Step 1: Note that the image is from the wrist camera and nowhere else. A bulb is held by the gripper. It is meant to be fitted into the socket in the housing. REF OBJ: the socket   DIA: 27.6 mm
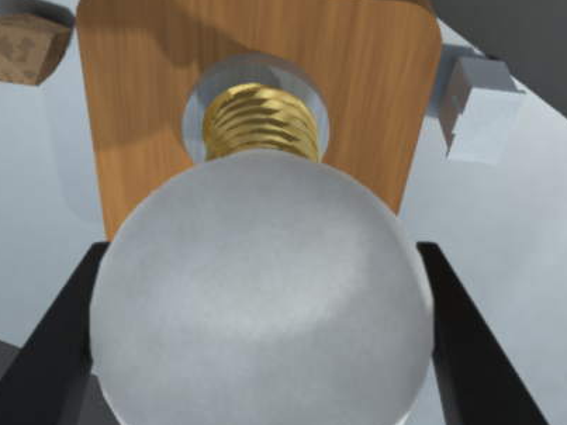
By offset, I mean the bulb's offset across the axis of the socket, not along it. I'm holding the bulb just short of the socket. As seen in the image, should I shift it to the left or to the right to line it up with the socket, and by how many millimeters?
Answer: To the left, 1.7 mm
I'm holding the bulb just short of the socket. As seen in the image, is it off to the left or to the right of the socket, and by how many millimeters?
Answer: To the right, 1.7 mm
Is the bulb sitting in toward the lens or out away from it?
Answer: in
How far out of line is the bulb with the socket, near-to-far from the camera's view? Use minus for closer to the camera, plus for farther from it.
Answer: -6.6 mm
